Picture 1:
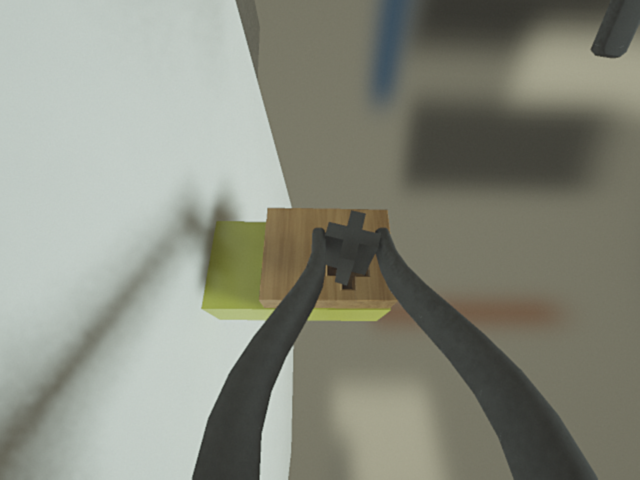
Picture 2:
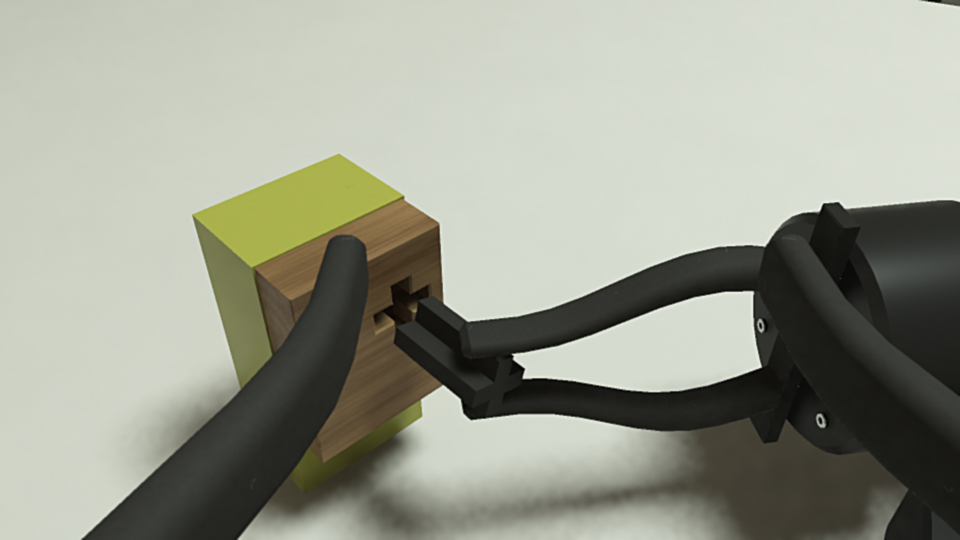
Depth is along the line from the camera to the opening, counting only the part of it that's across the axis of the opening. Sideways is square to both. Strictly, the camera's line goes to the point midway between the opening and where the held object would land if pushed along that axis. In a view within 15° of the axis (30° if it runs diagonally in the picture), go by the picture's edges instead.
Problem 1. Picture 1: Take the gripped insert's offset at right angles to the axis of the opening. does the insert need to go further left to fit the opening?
no

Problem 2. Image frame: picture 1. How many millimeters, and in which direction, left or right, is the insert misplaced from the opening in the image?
2.1 mm, left

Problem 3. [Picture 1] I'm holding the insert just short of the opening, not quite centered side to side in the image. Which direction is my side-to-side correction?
Rightward.

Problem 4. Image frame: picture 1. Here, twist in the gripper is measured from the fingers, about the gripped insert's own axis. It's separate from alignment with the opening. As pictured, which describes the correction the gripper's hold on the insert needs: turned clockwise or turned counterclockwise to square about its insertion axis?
It needs to be turned counterclockwise.

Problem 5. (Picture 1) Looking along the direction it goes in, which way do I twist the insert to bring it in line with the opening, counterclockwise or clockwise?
Twist it 15° counterclockwise.

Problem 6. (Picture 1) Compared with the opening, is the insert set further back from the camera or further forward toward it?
Further forward

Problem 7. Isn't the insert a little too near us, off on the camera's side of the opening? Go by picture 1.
Yes

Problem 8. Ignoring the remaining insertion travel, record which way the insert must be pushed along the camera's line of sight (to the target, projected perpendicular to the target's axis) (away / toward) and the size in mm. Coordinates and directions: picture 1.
Away, 1.0 mm

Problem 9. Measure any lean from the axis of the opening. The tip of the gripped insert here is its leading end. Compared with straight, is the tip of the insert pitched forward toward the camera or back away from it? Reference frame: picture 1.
The tip is pitched back away from the camera.

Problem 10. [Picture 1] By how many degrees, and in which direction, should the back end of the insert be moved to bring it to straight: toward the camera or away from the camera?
2°, away from the camera

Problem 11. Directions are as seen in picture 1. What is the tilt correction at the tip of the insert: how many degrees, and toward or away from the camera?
2° toward the camera
